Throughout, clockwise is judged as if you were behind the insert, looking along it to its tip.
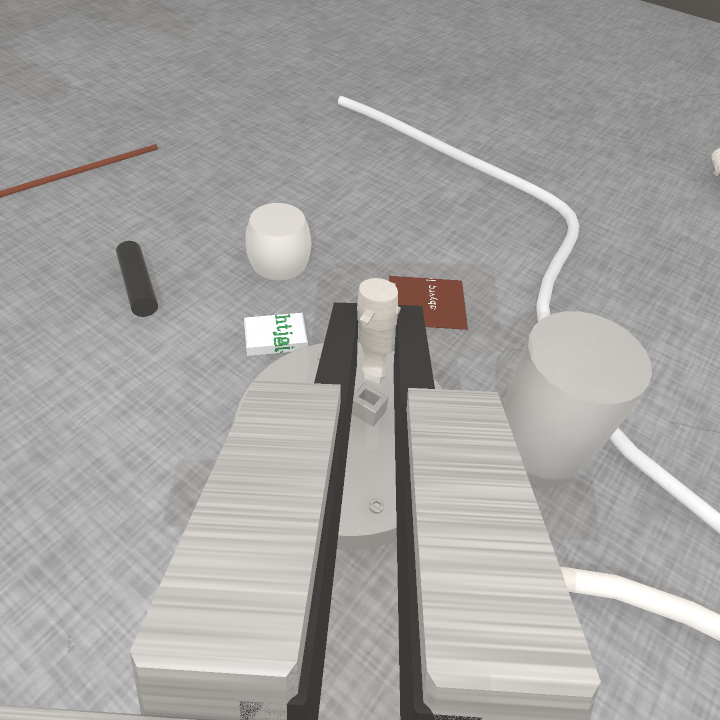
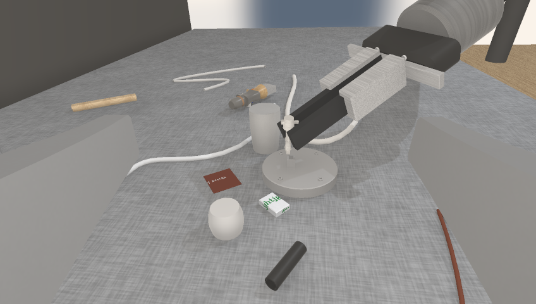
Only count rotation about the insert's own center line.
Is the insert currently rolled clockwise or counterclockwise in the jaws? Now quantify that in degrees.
23° clockwise
